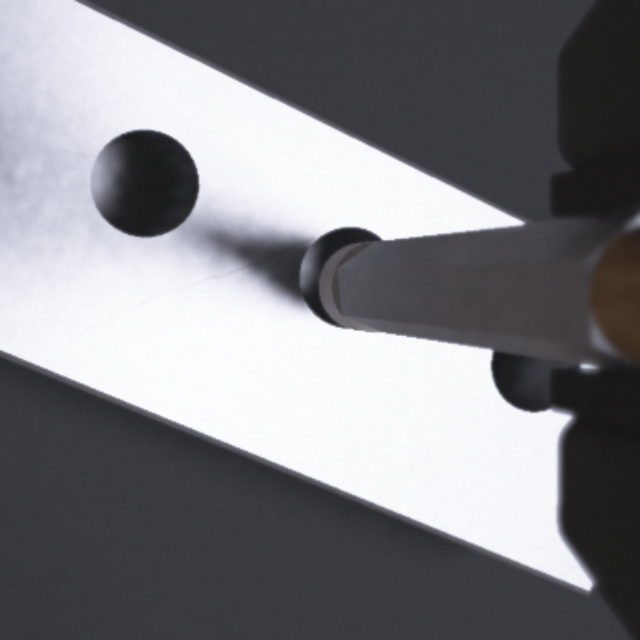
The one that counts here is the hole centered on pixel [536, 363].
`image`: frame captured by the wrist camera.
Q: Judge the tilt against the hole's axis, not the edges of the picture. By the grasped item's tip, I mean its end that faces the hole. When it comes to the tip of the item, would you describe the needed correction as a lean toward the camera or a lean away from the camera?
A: Toward

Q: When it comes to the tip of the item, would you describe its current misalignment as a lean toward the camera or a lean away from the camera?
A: Away

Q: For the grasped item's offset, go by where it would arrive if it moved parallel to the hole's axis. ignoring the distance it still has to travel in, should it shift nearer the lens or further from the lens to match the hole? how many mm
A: further from the lens, 23.6 mm

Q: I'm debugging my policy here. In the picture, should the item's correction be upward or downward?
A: Downward

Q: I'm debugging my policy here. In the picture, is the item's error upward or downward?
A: Upward
